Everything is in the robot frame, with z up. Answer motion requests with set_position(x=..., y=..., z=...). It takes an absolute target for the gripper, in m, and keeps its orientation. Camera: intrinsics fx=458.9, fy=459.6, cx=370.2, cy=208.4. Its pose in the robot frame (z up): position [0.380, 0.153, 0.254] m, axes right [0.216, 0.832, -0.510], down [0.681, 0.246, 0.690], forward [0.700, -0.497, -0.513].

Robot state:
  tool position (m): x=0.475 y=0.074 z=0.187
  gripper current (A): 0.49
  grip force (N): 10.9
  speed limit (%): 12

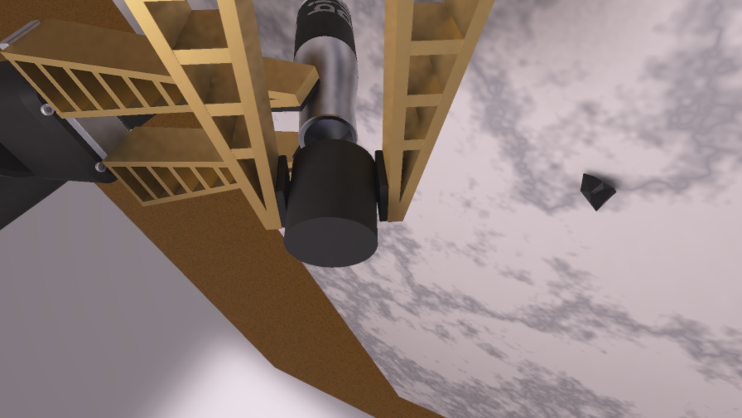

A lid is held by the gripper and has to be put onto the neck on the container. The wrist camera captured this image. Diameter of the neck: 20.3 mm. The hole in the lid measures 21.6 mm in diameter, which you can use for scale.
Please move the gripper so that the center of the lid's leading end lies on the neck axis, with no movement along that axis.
set_position(x=0.477, y=0.072, z=0.188)
